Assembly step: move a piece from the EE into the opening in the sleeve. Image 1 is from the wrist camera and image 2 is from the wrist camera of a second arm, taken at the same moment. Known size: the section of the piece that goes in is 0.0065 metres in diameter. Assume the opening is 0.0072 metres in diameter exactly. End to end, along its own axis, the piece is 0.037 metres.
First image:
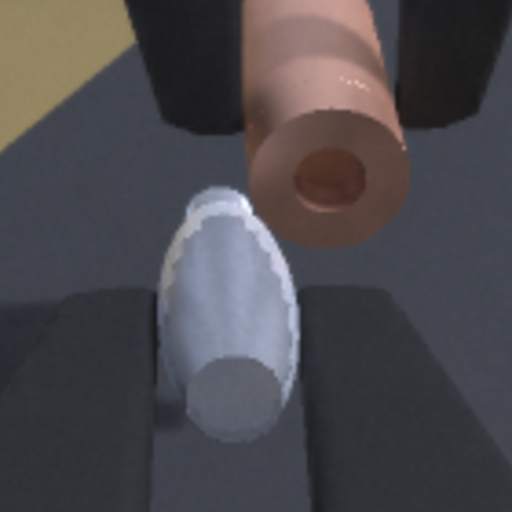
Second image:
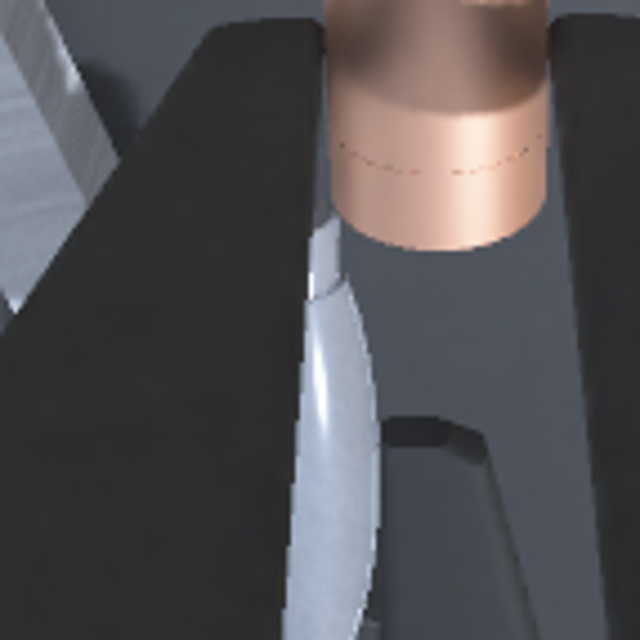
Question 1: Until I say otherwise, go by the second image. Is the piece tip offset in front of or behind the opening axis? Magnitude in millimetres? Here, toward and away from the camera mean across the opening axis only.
Behind, 2.2 mm
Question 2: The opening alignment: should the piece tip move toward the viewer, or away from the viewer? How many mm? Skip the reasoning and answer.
Toward, 2.2 mm
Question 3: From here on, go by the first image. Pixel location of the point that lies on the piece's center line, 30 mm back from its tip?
(231, 359)
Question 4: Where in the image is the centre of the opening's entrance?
(329, 180)
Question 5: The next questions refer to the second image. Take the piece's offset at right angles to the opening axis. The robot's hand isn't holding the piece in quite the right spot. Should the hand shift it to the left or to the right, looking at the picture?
It should shift it to the right.
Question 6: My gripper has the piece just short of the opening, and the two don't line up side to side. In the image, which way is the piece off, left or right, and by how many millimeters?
Left, 10.8 mm
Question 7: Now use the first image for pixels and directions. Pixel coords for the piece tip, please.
(219, 217)
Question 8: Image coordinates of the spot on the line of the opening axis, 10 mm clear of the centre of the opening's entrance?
(339, 234)
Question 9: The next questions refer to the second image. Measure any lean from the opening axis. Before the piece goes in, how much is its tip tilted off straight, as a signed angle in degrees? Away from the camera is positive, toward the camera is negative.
+9°
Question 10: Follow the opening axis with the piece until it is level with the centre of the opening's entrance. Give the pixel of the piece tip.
(291, 175)
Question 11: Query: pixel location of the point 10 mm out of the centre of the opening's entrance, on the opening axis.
(440, 296)
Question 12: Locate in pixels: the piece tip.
(293, 215)
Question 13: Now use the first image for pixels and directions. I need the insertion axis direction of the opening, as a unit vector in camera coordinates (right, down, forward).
[-0.02, -0.53, 0.85]
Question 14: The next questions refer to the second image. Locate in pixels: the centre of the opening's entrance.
(438, 186)
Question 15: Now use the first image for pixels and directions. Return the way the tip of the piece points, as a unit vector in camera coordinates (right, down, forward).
[-0.02, -0.39, 0.92]
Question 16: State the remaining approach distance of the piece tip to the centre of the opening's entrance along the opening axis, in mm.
3.6 mm
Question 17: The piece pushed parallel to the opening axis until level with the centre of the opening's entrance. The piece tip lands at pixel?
(218, 198)
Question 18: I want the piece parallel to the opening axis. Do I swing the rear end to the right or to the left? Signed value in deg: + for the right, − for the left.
-1
